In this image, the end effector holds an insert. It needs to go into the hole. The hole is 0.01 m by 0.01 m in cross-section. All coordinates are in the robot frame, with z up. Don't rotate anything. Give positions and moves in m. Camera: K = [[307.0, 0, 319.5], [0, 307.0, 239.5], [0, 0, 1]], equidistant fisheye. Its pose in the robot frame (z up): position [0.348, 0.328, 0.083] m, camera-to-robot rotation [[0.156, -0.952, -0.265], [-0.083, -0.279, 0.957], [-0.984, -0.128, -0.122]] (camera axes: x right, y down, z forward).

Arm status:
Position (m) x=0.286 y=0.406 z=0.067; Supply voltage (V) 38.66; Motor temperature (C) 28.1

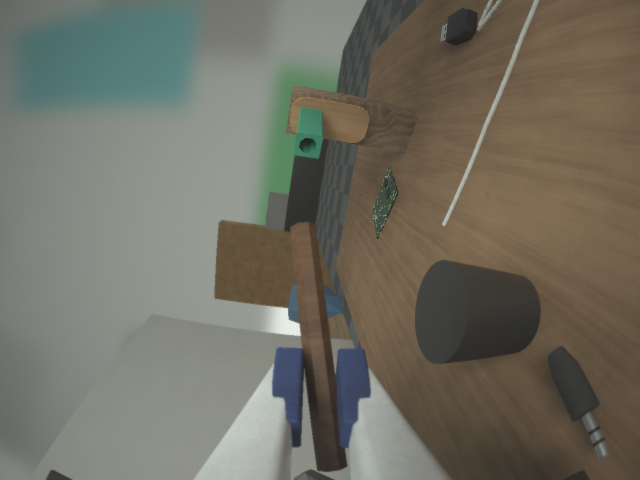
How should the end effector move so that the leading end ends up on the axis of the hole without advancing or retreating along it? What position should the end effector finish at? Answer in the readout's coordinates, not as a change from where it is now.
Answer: x=0.282 y=0.408 z=0.067
